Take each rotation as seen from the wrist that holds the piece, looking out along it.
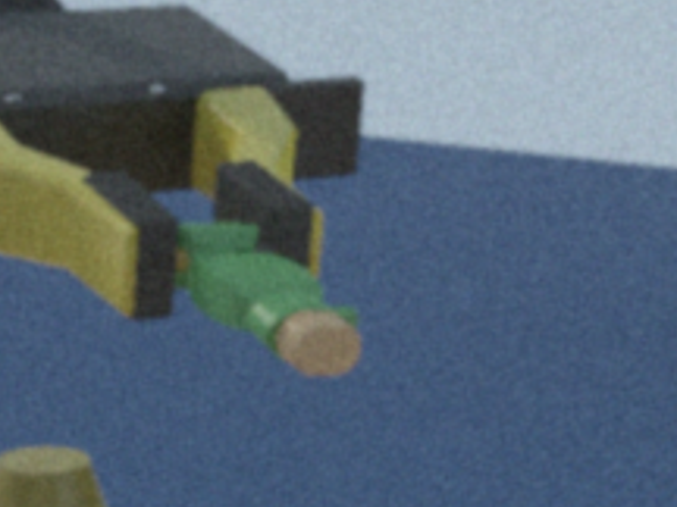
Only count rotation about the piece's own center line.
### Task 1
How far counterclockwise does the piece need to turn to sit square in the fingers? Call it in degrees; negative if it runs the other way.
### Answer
-6

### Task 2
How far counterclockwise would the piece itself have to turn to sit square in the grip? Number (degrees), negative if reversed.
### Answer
-6
